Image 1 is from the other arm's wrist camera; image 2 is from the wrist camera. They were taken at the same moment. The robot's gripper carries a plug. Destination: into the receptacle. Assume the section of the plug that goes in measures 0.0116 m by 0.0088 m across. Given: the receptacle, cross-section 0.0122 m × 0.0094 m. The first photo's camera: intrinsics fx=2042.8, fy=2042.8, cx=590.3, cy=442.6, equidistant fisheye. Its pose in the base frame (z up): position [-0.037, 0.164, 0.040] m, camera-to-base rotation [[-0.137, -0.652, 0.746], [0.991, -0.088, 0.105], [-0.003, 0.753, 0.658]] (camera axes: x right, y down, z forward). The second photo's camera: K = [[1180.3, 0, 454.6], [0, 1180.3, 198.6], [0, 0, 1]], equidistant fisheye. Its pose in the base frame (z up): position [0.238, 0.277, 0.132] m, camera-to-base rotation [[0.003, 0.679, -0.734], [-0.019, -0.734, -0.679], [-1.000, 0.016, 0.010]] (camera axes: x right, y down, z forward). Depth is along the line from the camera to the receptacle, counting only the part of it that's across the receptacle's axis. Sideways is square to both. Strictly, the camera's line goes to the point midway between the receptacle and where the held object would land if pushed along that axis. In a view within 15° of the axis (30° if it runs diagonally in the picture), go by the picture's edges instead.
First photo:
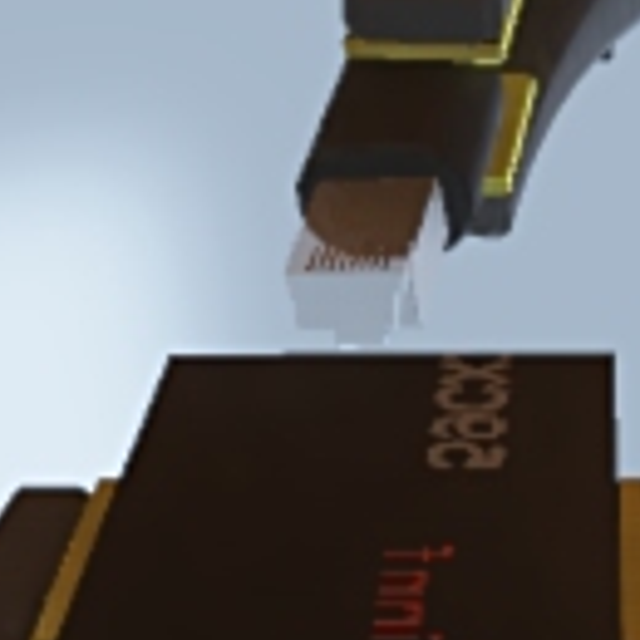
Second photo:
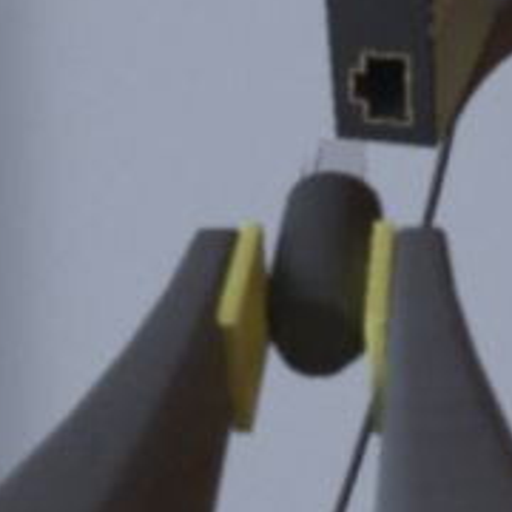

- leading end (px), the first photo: (352, 302)
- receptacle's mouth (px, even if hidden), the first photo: (318, 442)
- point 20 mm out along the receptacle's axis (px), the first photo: (345, 332)
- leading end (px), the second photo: (341, 174)
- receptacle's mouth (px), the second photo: (386, 88)
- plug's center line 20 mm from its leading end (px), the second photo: (330, 245)
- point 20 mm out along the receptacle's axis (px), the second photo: (351, 153)
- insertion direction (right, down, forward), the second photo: [0.22, -0.56, 0.80]
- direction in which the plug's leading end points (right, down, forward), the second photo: [-0.01, -0.48, 0.88]
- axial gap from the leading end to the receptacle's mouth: 25.7 mm
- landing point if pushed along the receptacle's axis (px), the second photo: (388, 89)
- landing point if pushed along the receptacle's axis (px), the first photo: (318, 439)
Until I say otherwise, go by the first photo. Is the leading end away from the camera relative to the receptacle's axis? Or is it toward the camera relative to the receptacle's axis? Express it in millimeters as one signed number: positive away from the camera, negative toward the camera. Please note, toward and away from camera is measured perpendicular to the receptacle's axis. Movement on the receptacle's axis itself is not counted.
-0.3
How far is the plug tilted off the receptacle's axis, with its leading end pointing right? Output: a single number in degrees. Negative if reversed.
-3
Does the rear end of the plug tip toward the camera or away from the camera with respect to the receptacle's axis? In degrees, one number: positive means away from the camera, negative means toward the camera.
-14
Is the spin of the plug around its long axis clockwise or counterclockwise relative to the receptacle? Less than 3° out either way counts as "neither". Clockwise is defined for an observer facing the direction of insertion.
clockwise
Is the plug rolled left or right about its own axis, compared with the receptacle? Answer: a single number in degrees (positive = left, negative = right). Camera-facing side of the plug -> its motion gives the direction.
+6
